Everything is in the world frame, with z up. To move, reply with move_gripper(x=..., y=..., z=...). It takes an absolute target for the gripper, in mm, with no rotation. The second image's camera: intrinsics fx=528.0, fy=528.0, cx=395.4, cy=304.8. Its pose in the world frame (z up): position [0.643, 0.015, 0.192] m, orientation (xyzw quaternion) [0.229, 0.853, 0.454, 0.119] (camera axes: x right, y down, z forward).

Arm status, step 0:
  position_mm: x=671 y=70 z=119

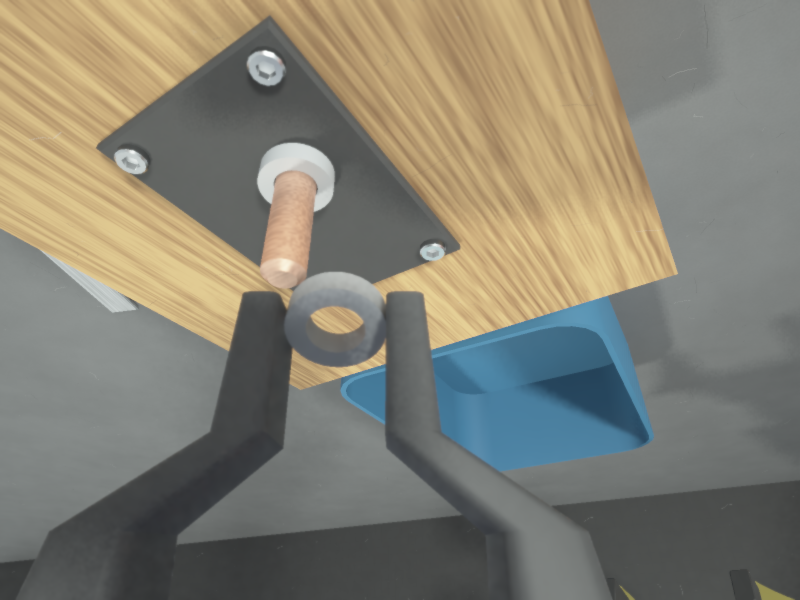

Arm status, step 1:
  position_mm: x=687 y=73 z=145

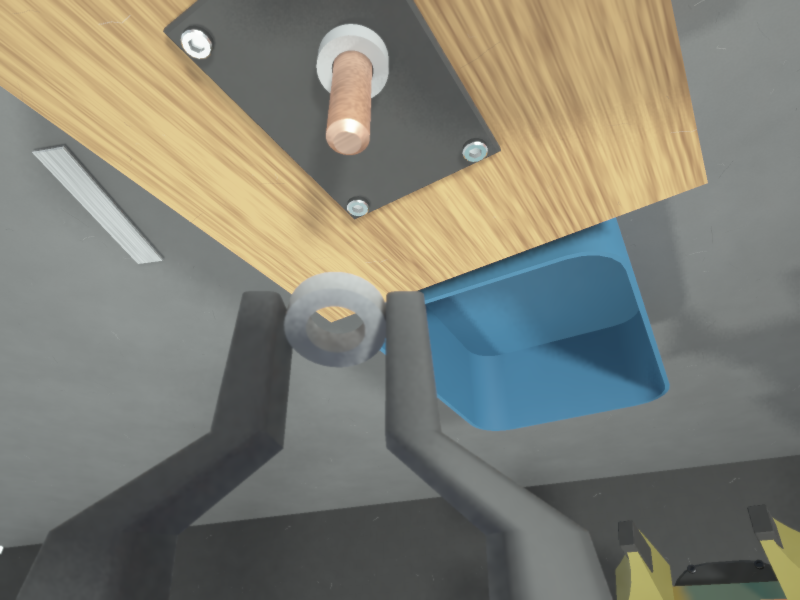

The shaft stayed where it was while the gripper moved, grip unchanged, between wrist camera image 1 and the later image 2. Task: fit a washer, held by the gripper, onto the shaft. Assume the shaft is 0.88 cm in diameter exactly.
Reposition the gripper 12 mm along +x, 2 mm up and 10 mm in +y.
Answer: move_gripper(x=699, y=83, z=147)

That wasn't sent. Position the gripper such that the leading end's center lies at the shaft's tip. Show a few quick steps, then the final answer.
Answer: Now at x=687 y=73 z=145
Move by x=-2 y=-3 z=-38
x: 687 - 2 = 685
y: 73 - 3 = 70
z: 145 - 38 = 107
=> move_gripper(x=685, y=70, z=107)
